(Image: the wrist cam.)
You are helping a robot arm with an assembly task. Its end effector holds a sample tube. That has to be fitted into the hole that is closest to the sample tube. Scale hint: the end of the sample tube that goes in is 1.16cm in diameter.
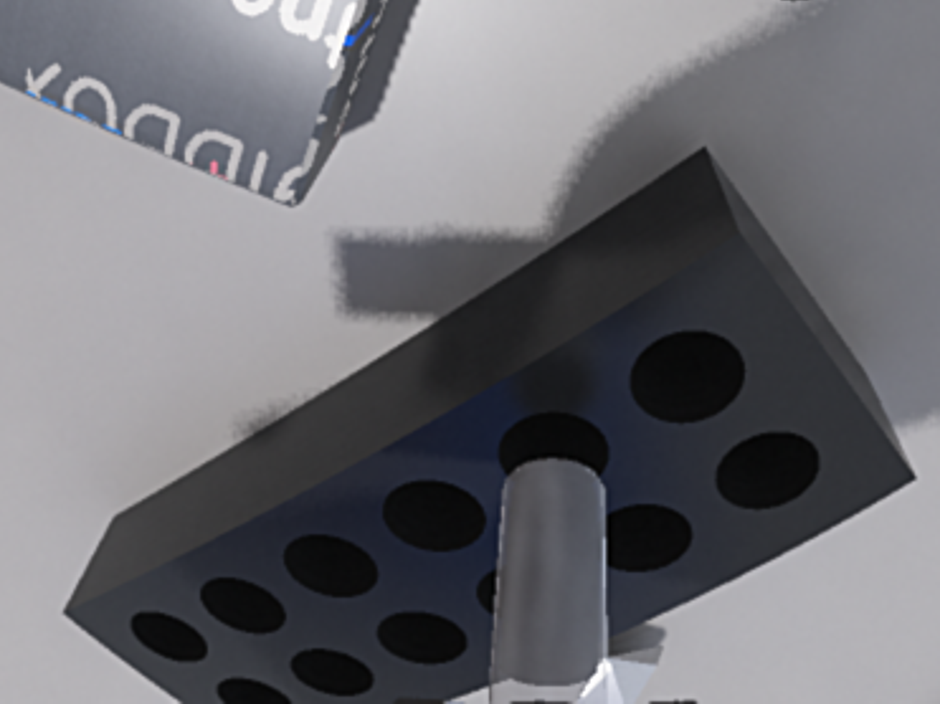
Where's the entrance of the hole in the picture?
(553, 454)
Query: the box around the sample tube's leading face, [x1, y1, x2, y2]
[509, 458, 598, 508]
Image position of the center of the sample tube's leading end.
(553, 484)
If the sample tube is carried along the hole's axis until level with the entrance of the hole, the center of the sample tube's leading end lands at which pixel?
(554, 433)
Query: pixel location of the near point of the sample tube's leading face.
(553, 458)
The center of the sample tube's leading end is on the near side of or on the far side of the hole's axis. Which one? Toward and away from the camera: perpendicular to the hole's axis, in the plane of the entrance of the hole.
Near side
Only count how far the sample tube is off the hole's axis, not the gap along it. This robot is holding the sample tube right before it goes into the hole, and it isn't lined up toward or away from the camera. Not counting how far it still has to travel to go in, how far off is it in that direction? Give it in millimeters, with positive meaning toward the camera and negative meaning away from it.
+4 mm
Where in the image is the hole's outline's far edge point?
(553, 494)
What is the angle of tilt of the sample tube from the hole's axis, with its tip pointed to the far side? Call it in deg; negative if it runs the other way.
-12
